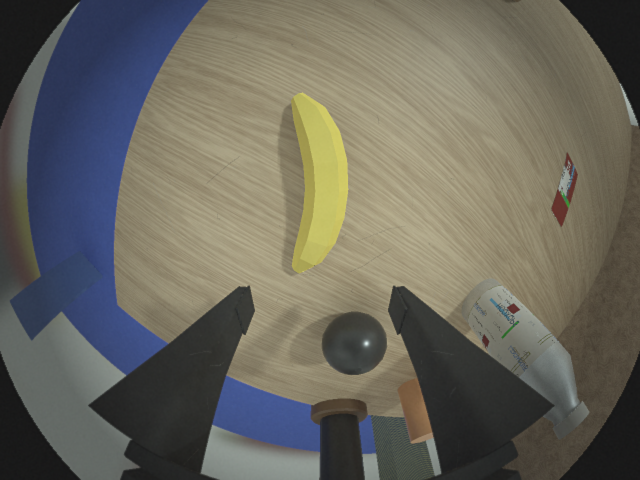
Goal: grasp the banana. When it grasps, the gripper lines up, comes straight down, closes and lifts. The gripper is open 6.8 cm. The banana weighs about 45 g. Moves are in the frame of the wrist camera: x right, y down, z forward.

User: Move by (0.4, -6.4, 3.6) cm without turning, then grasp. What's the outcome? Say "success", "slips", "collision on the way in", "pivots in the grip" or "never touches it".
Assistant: success

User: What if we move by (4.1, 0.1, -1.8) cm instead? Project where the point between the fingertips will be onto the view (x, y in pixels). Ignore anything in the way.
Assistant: (418, 309)

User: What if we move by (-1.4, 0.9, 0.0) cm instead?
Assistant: (293, 318)
